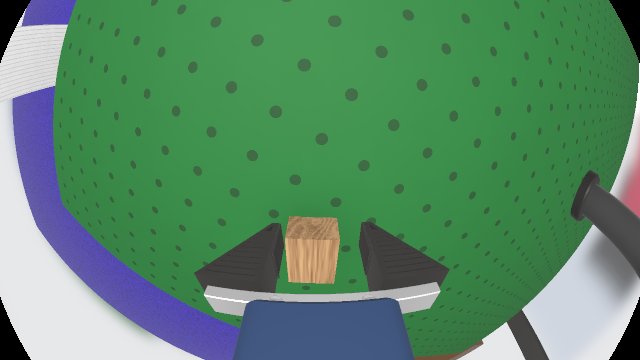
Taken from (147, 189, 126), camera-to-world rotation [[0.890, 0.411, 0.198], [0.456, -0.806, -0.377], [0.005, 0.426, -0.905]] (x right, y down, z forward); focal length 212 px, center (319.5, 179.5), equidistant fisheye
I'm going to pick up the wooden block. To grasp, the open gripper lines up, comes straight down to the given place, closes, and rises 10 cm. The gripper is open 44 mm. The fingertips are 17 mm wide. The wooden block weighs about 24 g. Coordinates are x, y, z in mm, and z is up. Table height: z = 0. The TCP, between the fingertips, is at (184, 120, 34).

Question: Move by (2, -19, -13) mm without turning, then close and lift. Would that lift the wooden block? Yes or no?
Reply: Yes

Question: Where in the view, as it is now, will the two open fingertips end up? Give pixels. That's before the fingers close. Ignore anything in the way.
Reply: (278, 242) and (343, 242)

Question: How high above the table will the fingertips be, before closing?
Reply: 20 mm
